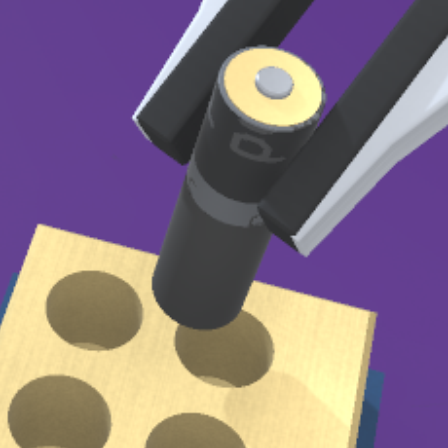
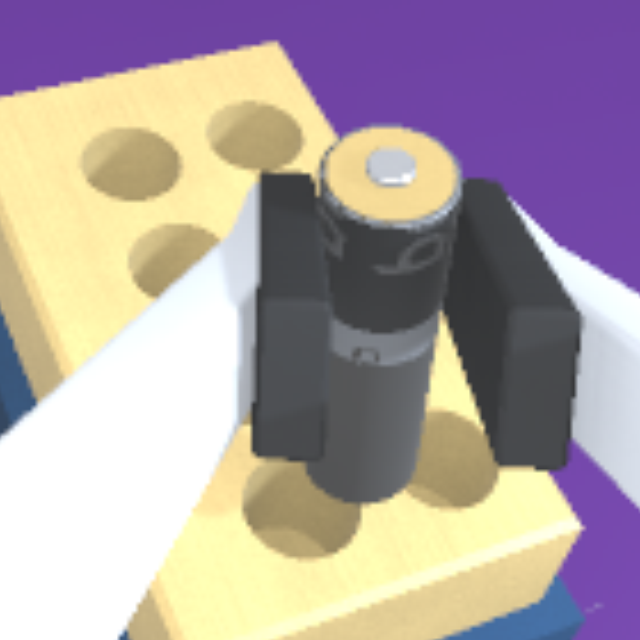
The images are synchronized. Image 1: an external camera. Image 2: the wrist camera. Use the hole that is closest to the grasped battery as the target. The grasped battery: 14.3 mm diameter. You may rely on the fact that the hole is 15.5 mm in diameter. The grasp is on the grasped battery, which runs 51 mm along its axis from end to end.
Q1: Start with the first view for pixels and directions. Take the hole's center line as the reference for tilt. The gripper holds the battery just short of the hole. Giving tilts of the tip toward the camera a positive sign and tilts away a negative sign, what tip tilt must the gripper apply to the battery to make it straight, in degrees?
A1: +4°
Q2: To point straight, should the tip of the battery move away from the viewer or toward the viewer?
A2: toward
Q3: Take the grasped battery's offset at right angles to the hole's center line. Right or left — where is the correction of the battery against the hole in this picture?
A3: Right
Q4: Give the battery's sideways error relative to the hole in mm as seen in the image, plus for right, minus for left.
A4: -5.7 mm
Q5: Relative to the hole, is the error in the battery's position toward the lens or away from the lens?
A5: Away from the lens
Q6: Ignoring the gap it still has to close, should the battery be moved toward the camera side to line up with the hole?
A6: Yes
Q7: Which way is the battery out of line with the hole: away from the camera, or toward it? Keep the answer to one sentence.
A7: It is out of line away from the camera.
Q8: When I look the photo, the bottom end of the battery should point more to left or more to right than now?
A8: right
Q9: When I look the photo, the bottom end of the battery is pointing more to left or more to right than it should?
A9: left
